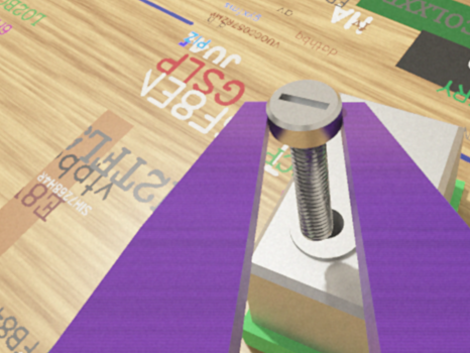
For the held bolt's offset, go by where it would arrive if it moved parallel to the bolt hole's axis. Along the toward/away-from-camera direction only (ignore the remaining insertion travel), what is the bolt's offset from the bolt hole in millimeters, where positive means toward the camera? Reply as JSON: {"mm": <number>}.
{"mm": 9.5}
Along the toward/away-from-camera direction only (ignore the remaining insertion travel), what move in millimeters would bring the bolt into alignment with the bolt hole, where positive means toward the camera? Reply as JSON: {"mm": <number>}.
{"mm": -9.5}
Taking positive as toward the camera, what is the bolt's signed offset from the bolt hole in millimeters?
+9.5 mm
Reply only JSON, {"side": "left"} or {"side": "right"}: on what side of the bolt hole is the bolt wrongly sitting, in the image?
{"side": "left"}
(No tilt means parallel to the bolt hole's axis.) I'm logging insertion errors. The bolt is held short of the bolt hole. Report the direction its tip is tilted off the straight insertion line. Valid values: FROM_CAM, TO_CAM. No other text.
TO_CAM
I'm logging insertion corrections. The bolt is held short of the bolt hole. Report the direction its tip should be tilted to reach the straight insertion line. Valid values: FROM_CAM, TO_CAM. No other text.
FROM_CAM
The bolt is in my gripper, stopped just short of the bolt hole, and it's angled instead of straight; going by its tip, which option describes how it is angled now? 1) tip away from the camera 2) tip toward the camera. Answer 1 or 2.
2
